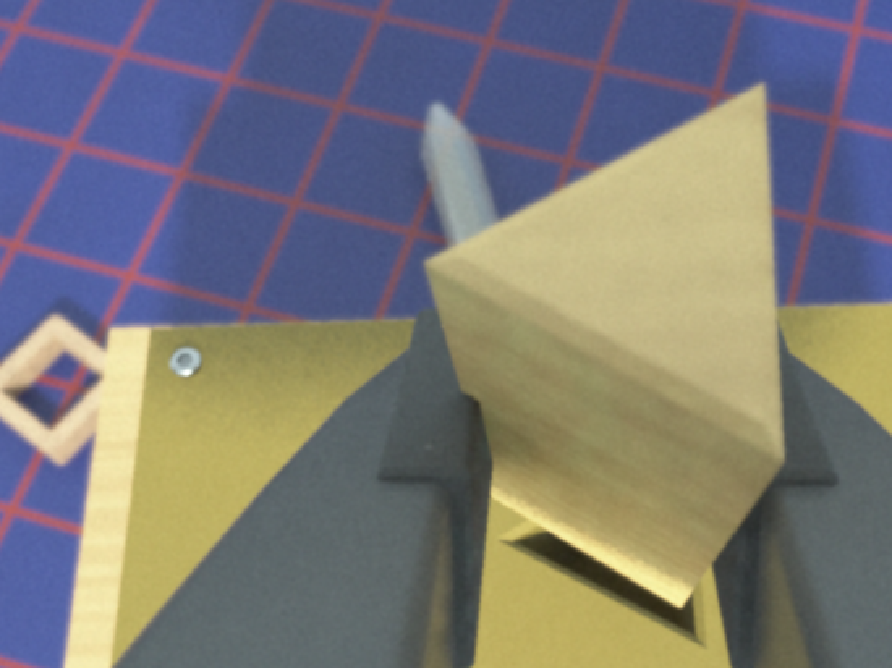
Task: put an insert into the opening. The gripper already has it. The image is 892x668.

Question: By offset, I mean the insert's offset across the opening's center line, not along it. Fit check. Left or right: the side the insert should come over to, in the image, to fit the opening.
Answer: Right

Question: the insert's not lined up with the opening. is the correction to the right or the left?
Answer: to the right

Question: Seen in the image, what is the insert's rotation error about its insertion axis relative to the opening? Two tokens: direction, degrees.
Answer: clockwise 2

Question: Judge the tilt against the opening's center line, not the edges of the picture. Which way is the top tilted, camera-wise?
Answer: Toward the camera.

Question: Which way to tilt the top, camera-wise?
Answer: Away from the camera.
